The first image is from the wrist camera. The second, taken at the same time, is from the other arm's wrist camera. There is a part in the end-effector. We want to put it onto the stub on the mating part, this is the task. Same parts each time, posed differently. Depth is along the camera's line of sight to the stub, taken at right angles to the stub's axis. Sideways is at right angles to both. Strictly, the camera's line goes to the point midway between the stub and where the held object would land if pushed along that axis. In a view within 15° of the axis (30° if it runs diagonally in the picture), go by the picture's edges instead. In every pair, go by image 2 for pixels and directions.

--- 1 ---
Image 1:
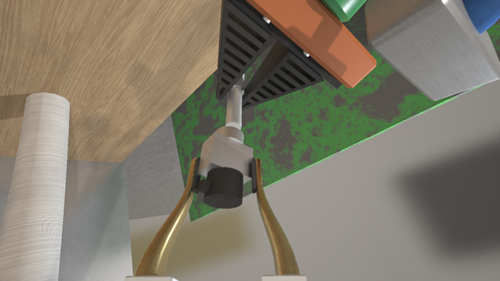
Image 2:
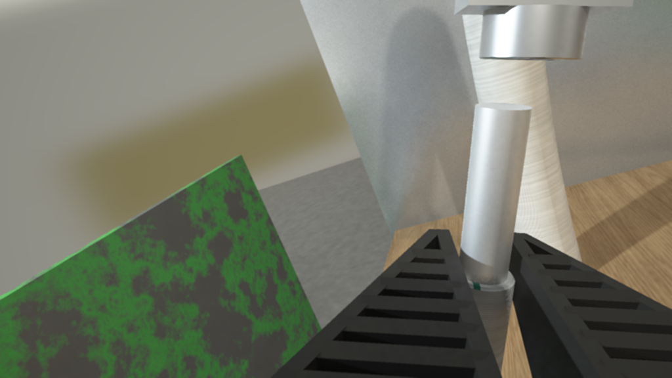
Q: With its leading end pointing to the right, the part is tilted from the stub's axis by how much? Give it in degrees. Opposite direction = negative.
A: +1
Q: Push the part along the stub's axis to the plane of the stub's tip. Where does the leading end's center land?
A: (521, 107)

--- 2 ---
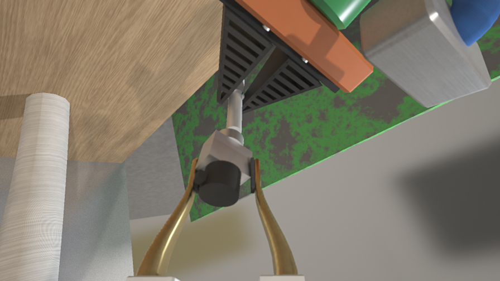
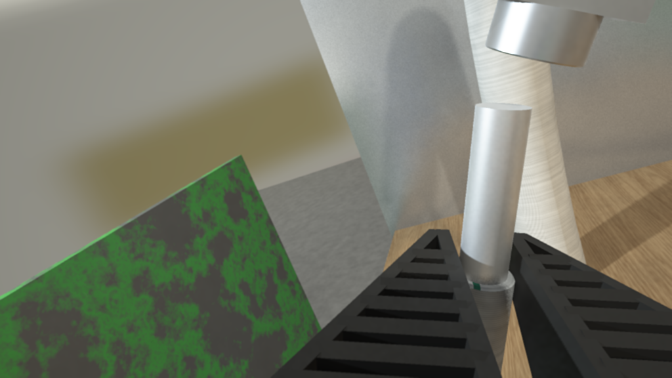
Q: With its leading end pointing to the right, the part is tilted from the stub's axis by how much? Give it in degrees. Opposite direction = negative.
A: -11
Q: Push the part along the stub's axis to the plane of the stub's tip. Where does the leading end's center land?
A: (525, 107)

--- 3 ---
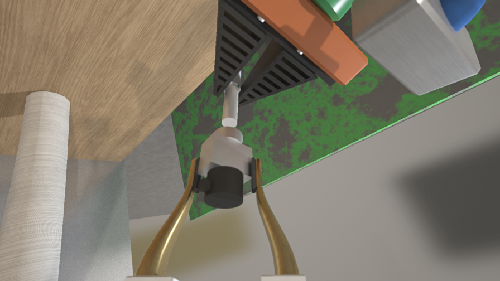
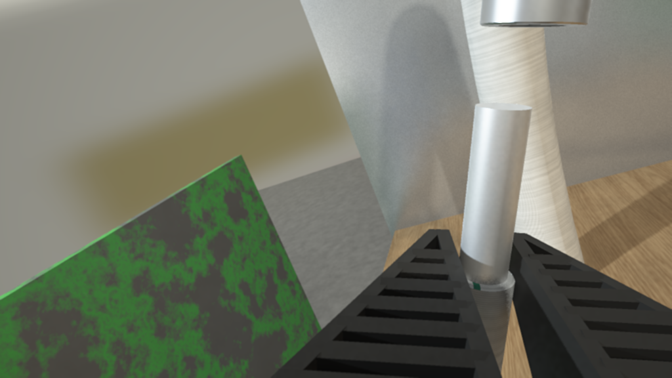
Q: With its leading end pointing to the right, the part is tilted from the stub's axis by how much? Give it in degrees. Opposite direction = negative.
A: 0
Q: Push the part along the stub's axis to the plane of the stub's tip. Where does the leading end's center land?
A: (519, 109)

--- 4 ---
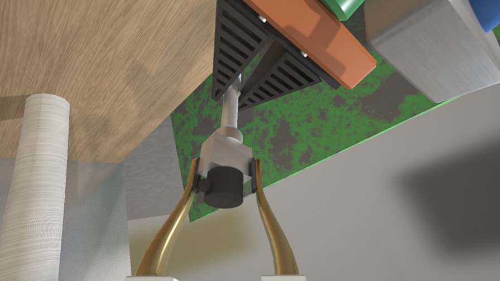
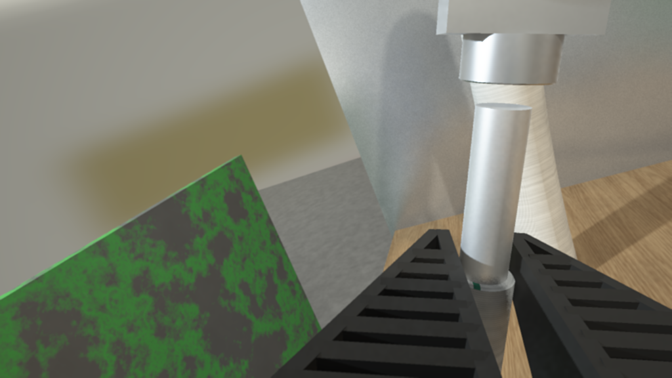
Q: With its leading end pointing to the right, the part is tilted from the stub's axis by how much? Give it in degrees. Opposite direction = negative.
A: 0
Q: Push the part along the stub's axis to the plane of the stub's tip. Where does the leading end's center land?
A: (503, 106)

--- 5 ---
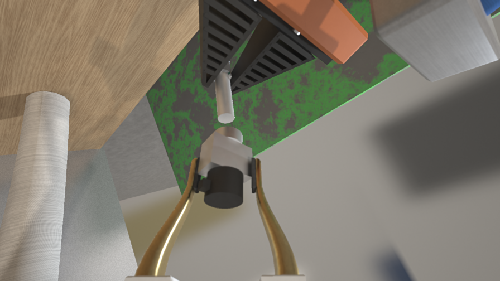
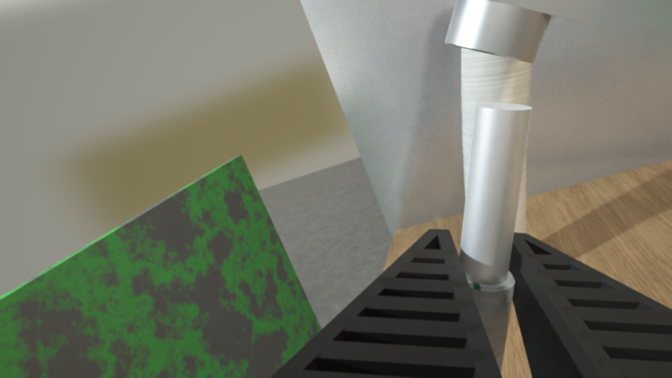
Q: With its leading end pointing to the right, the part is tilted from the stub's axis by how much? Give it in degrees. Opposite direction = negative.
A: -11
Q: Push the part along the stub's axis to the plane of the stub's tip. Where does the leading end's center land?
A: (483, 103)
